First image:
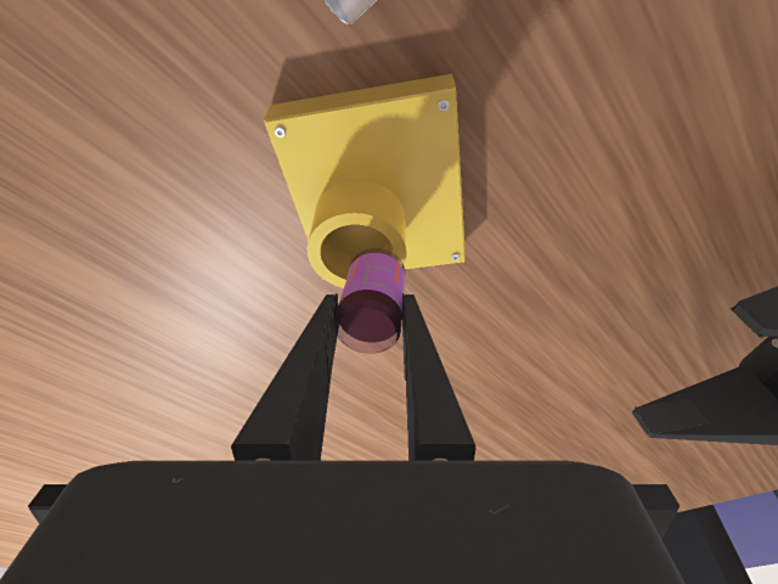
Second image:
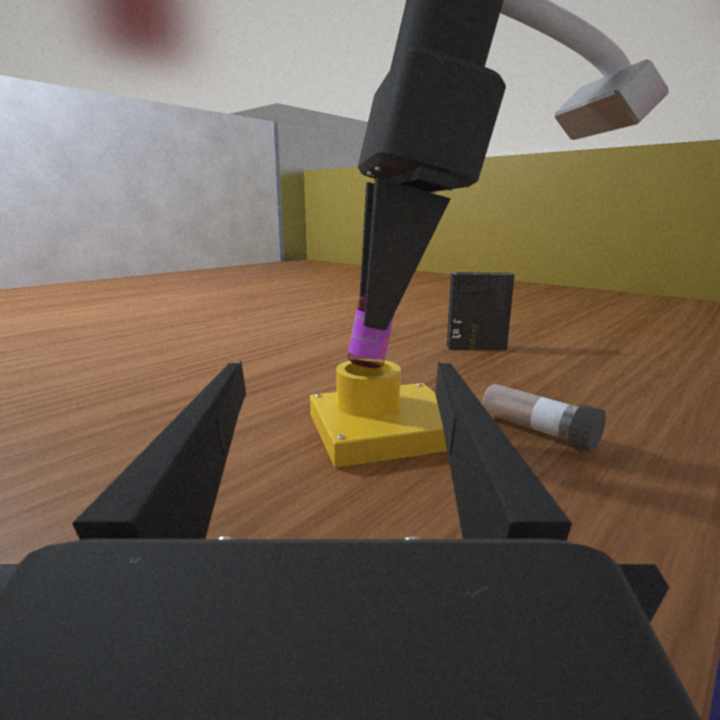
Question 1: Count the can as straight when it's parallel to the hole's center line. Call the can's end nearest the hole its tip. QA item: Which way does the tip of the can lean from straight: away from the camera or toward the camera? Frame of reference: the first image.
The tip leans 11° away from the camera.

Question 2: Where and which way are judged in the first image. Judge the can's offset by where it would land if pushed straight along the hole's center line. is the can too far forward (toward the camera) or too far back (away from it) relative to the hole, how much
too far back, 2.9 mm

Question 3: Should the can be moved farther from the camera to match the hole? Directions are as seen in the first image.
No

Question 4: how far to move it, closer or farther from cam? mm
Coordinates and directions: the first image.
closer, 2.9 mm

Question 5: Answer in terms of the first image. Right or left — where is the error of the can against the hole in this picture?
Right

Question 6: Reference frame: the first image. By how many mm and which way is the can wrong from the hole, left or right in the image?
9.7 mm right

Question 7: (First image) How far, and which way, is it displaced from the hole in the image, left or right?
9.7 mm right

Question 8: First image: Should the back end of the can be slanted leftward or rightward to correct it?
It should be slanted rightward.

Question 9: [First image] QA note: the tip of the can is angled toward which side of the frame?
Right

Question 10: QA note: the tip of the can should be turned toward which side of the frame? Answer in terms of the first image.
Left
